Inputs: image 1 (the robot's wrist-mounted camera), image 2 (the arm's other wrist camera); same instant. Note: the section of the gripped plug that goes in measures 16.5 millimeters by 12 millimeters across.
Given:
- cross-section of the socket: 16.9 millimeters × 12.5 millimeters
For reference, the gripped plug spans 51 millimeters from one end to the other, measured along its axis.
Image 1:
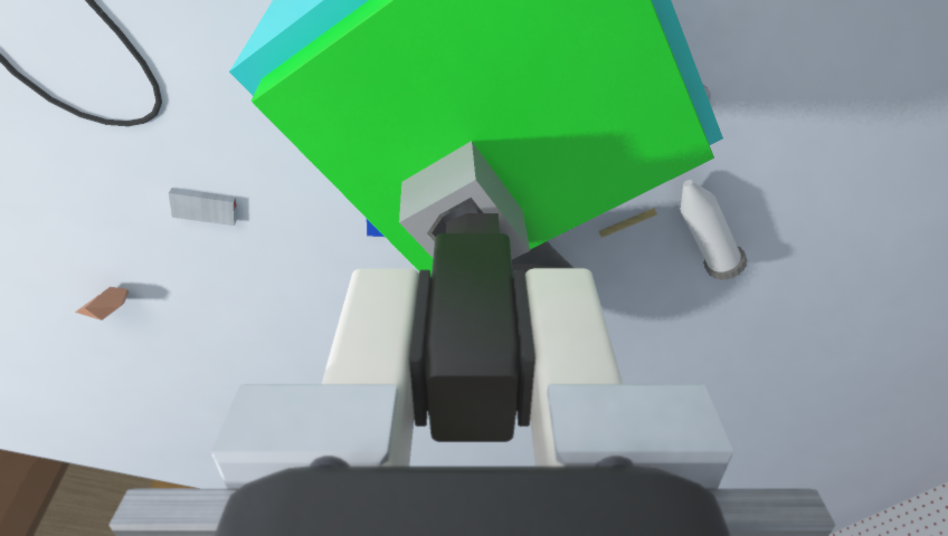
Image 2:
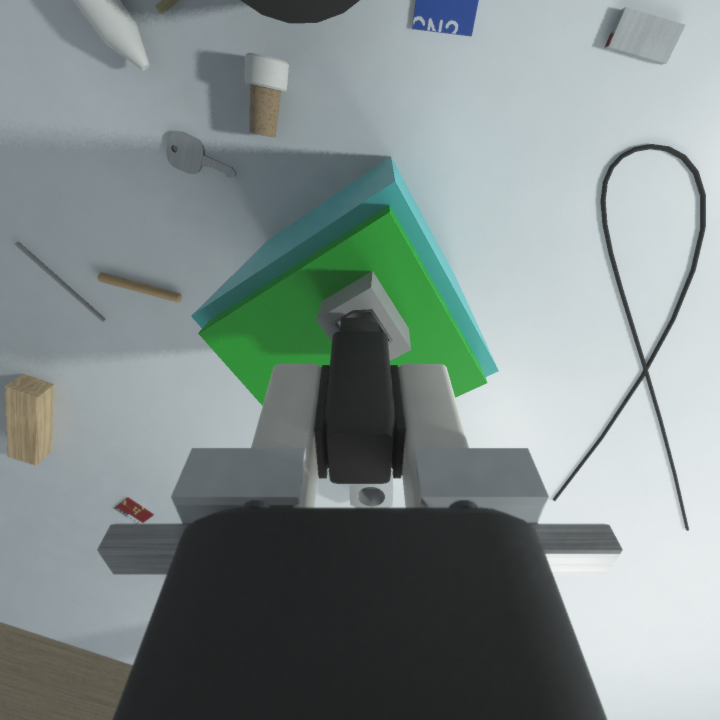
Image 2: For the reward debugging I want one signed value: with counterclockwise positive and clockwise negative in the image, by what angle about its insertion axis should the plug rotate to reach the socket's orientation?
33°
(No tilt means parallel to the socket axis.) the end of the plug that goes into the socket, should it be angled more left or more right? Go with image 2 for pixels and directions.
right
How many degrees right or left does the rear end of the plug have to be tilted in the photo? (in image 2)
4° left.
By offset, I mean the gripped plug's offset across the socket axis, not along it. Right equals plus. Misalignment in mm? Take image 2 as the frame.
-1.2 mm
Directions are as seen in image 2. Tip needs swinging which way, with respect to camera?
Away from the camera.
